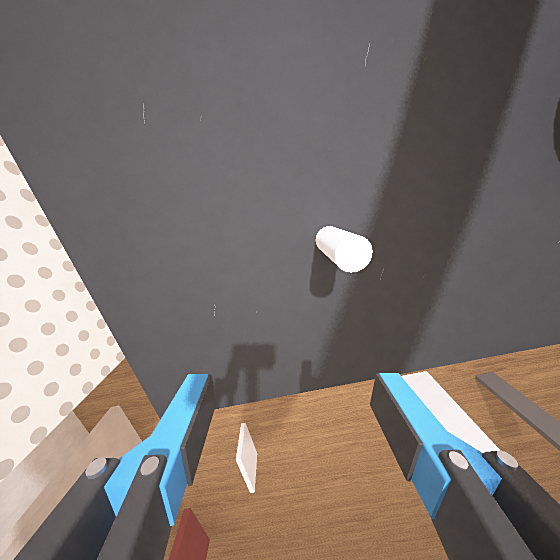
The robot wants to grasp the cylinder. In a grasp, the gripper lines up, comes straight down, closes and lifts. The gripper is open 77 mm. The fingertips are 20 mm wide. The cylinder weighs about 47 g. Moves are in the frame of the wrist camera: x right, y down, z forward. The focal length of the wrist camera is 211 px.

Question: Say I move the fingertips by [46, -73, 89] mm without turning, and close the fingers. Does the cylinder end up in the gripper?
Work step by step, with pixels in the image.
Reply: Open fingertips: [295, 257] and [379, 258]
Their height above the table: 53 mm
Way in: clear.
The fingers overlap it by 27 mm from their tips.
Width at the pads: 29 mm
Once gripped, the pads press on it head-on.
Weight: about 47 g
Center of mass: [338, 245], 8 mm horizontally from the middle of where it's gripped
The pads can hold that.
Answer: Yes

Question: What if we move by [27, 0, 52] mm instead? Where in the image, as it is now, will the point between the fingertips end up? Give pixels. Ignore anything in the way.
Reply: [325, 352]

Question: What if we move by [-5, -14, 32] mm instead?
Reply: [283, 341]

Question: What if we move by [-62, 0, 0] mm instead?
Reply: [166, 389]

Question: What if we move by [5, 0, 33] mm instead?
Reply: [297, 362]

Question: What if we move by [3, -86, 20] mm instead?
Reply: [297, 222]

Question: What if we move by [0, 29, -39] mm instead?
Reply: [302, 554]

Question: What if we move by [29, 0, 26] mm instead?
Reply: [338, 367]

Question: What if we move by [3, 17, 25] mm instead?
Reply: [295, 397]
